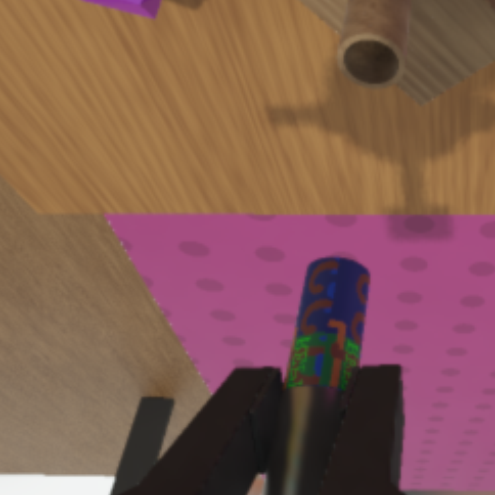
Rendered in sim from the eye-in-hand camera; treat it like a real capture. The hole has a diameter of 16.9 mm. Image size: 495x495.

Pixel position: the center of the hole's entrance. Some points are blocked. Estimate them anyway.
[371, 62]
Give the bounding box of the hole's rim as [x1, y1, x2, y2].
[343, 39, 398, 84]
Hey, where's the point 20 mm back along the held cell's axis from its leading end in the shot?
[325, 354]
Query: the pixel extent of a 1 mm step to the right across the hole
3.3
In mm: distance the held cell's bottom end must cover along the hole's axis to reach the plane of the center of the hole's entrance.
75.9 mm
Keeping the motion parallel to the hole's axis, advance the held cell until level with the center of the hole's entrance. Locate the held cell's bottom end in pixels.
[370, 58]
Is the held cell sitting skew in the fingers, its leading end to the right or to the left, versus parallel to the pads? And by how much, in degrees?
1° right
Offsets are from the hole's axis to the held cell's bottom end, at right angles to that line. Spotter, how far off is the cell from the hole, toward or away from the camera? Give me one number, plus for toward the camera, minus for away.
+1.4 mm
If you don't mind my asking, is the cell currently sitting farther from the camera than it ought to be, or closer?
closer
